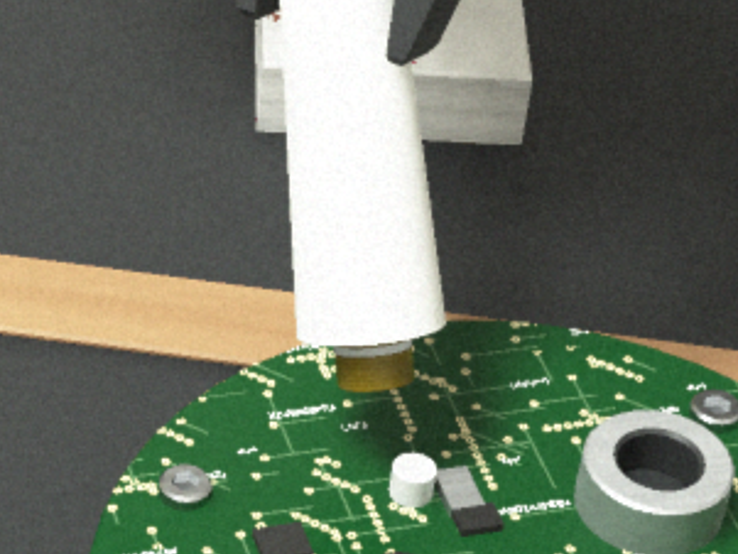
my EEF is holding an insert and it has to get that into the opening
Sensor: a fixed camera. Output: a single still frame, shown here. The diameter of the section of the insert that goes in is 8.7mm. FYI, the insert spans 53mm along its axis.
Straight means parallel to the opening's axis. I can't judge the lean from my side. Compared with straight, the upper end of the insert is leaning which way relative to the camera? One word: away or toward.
away
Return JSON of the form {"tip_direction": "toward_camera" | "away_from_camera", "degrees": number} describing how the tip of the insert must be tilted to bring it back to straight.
{"tip_direction": "away_from_camera", "degrees": 28}
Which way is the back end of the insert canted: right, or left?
It's canted left.
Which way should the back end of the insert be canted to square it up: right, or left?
It should be canted right.
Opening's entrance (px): [659, 459]
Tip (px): [376, 383]
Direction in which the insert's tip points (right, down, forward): [0.11, 0.97, 0.23]
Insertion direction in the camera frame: [-0.04, 0.72, 0.69]
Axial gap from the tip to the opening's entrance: 7.6 mm
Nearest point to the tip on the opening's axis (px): [671, 409]
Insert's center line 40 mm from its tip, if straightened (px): [418, 95]
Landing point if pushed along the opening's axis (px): [368, 432]
